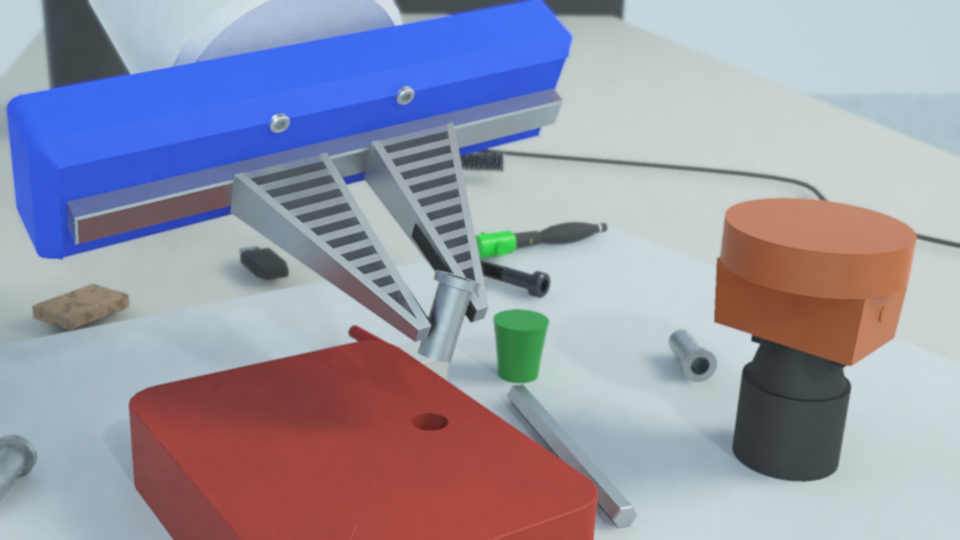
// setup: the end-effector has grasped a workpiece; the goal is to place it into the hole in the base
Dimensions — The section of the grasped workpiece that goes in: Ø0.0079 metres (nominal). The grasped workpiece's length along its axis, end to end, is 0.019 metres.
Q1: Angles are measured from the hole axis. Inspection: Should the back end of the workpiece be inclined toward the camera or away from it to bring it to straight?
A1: The back end should be inclined 15° toward the camera.

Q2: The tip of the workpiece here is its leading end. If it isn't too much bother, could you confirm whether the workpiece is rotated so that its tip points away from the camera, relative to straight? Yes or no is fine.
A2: No

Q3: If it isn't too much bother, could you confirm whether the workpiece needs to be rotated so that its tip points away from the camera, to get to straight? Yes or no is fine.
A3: Yes

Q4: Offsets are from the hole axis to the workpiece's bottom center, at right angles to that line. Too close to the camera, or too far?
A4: Too close.

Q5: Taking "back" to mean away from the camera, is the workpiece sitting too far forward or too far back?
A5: too far forward

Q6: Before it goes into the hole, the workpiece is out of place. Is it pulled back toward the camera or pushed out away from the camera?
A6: Pulled back

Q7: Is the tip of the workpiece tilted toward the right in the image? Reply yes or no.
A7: no

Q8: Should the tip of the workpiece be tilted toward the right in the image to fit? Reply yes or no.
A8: yes
